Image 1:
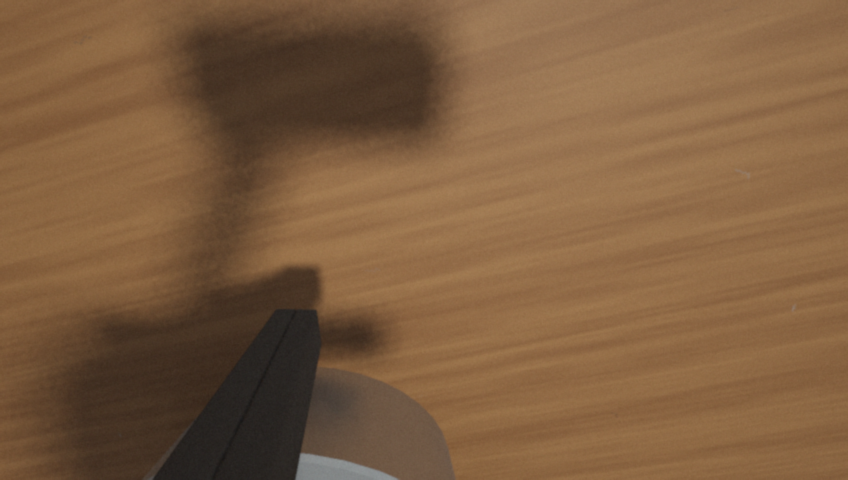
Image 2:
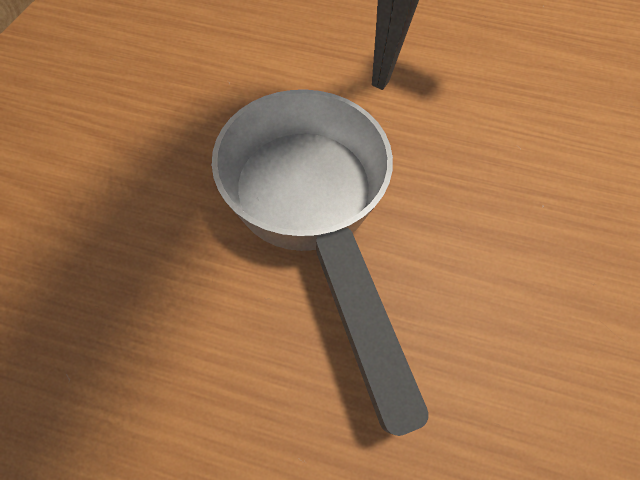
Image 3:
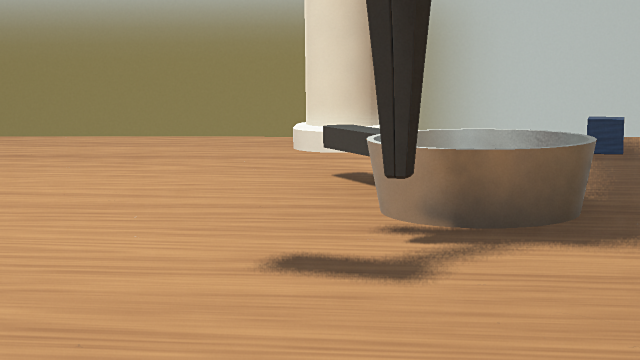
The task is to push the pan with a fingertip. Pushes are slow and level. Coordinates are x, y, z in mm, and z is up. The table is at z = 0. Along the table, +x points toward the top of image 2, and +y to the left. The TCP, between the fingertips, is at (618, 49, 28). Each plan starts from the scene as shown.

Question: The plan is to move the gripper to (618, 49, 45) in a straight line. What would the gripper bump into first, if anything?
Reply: Nothing

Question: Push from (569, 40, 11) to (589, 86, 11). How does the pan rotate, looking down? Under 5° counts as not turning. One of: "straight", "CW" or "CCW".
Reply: CCW

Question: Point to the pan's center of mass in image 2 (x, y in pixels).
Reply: (308, 188)

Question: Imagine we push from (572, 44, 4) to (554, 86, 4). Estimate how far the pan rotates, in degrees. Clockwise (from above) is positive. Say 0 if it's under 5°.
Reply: -12

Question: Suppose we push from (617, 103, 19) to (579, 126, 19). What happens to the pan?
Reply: It slides, and turns counterclockwise by about 20° (seen from above).

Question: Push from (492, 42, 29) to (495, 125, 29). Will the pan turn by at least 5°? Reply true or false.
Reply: true

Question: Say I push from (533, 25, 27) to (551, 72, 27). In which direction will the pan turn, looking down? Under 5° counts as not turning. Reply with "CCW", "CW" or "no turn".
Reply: CCW

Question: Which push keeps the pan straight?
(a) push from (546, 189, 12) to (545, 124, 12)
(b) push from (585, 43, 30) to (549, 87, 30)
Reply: (b)
